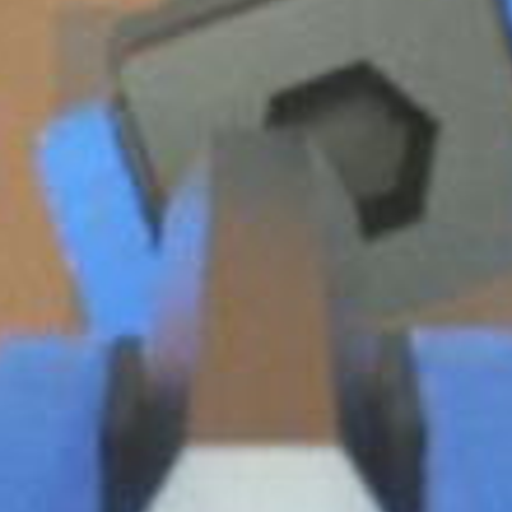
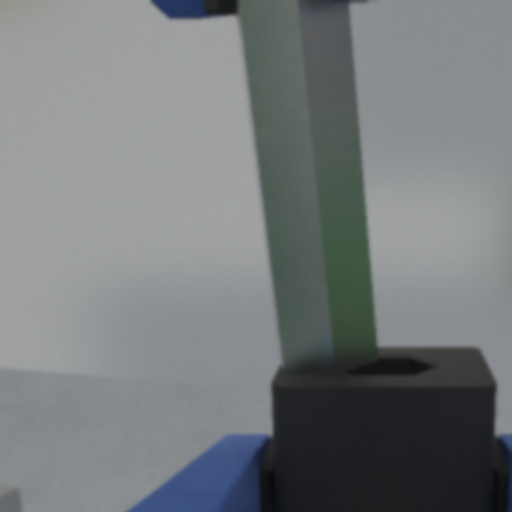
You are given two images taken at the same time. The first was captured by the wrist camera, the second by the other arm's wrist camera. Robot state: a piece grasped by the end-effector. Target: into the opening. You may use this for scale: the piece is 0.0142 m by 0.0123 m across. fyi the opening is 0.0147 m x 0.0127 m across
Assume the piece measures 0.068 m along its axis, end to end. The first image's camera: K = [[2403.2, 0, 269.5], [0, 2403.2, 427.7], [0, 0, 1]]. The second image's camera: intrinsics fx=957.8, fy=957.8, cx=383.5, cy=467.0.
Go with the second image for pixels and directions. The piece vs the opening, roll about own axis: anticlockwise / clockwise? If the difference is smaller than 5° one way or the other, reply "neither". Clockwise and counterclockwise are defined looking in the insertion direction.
Clockwise
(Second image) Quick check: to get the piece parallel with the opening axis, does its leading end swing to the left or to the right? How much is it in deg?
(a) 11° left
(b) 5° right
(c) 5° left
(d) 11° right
c
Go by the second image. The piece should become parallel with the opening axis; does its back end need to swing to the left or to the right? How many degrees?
Right, 5°
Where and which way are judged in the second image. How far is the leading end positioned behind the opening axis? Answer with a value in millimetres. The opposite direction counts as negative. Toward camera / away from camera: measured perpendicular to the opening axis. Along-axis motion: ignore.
-0.9
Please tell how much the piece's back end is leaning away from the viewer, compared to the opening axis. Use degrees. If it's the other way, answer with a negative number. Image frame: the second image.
-5
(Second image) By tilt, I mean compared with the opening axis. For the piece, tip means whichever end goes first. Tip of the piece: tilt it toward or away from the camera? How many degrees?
Toward, 5°
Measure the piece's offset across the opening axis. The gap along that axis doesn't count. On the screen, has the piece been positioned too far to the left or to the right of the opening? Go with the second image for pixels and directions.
It has been positioned too far to the left.
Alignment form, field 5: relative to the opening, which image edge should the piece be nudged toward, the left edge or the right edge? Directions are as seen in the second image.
Right edge
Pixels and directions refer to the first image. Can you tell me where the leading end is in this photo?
(260, 209)
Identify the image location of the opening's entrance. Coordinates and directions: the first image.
(346, 159)
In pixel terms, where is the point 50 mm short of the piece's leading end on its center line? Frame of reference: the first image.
(262, 439)
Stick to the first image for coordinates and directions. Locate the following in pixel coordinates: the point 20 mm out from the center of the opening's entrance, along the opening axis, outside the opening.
(370, 195)
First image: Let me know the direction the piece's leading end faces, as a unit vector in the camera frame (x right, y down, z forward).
[-0.01, -0.34, 0.94]
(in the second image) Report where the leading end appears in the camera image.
(328, 358)
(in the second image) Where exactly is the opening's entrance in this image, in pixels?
(383, 364)
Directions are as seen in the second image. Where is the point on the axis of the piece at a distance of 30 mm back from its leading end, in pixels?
(302, 116)
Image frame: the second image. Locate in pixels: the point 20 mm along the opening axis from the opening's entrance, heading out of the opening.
(383, 208)
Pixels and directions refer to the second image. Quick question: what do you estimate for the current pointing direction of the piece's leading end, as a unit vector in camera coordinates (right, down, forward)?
[0.08, 0.92, 0.39]
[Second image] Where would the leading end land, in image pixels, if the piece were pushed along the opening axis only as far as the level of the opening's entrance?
(328, 366)
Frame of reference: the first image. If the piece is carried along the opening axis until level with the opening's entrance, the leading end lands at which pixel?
(260, 207)
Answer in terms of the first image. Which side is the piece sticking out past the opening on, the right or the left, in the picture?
left
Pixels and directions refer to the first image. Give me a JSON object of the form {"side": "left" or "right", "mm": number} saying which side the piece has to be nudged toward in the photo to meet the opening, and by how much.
{"side": "right", "mm": 6.5}
